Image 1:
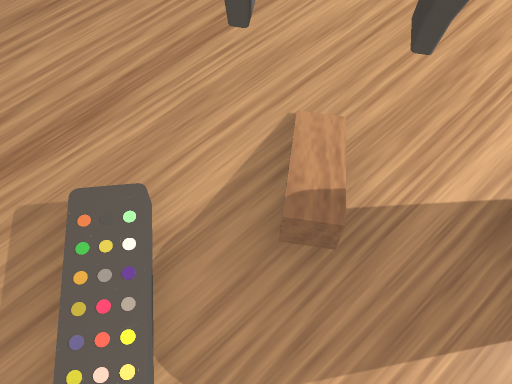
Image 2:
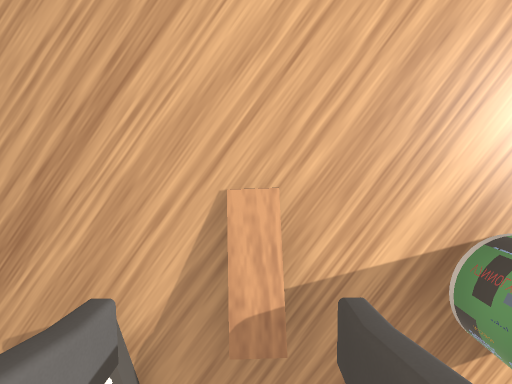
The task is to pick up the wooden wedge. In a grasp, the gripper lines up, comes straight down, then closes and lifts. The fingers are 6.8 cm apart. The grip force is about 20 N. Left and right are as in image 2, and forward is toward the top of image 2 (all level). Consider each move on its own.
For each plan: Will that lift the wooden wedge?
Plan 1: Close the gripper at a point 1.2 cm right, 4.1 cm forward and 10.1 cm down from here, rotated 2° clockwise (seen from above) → No.
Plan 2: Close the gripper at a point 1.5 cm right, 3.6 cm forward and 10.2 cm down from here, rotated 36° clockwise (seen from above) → No.
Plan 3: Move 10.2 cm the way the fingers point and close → Yes.
